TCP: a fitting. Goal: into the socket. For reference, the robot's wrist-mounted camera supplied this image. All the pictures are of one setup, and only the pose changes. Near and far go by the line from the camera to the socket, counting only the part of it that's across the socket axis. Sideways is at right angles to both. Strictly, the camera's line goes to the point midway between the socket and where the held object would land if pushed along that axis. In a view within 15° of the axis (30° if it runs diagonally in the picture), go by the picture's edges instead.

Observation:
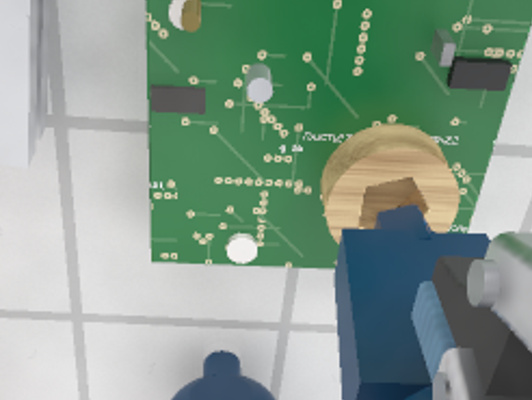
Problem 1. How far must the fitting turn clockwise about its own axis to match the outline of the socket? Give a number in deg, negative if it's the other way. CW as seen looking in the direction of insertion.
0

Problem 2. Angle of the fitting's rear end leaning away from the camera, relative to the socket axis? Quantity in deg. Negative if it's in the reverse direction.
0

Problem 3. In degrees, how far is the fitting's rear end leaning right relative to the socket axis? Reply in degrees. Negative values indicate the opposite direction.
0
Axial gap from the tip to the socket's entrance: 6.9 mm

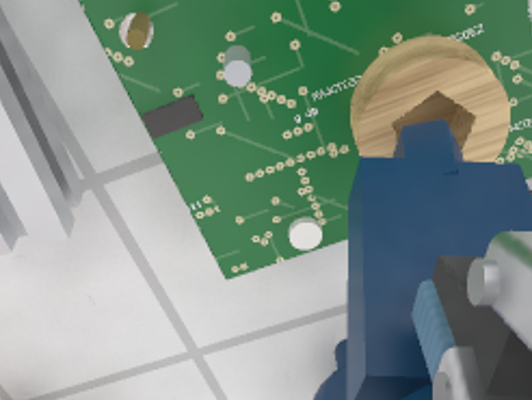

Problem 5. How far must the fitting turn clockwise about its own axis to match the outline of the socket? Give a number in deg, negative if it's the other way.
-26

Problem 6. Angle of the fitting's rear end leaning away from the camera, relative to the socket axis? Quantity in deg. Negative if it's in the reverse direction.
16

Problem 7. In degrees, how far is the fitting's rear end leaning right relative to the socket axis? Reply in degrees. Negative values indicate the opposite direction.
-10
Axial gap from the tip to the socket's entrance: 1.9 mm

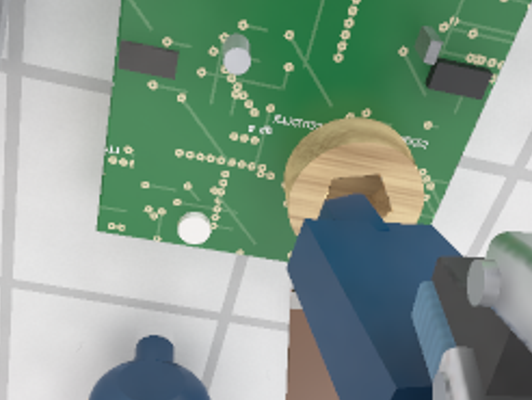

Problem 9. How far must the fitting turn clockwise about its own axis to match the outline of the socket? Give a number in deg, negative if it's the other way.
-2

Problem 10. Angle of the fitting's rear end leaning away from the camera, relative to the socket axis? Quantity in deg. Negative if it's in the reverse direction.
8

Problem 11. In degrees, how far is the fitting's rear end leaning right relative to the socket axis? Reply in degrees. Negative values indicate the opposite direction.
13
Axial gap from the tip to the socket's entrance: 5.5 mm

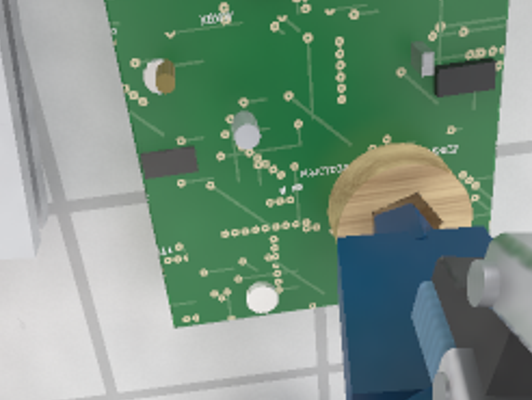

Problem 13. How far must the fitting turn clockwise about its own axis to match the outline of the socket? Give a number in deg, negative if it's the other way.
-2

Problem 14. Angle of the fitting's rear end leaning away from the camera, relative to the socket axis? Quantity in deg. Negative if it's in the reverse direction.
3

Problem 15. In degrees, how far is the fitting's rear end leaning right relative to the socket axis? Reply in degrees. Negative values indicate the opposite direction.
-6
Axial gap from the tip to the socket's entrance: 0.7 mm

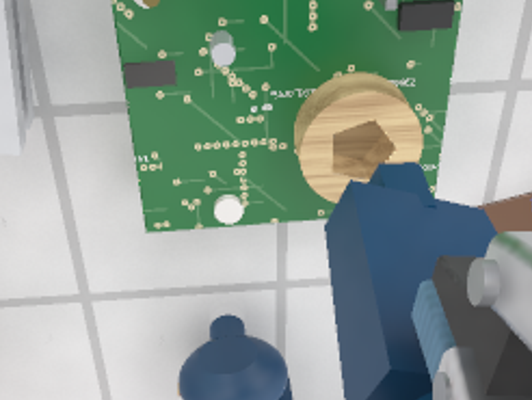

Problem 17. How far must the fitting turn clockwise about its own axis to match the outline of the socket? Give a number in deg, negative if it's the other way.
-20

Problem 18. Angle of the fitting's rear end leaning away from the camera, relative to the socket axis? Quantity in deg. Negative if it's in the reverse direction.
9

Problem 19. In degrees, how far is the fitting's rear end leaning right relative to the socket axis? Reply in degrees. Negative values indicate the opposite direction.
-4
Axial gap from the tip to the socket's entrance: 24.4 mm
